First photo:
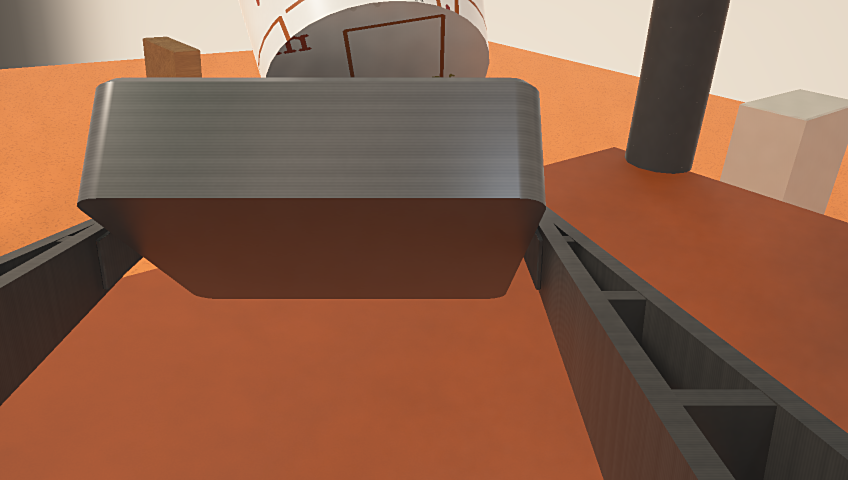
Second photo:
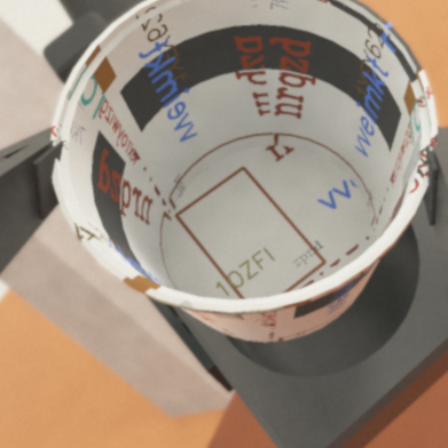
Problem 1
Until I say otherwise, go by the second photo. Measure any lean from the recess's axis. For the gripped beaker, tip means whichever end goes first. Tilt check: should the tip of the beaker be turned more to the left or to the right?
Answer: right

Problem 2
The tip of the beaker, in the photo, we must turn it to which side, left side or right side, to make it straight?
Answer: right

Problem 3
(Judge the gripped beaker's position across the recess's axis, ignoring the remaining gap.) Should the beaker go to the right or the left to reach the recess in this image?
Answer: The right

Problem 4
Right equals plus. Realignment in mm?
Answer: 6 mm

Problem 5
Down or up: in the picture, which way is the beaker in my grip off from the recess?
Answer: up

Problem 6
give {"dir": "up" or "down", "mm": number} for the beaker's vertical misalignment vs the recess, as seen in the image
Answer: {"dir": "up", "mm": 3}

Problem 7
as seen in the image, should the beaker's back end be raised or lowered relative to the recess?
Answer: it should be lowered.

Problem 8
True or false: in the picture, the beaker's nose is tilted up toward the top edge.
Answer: False
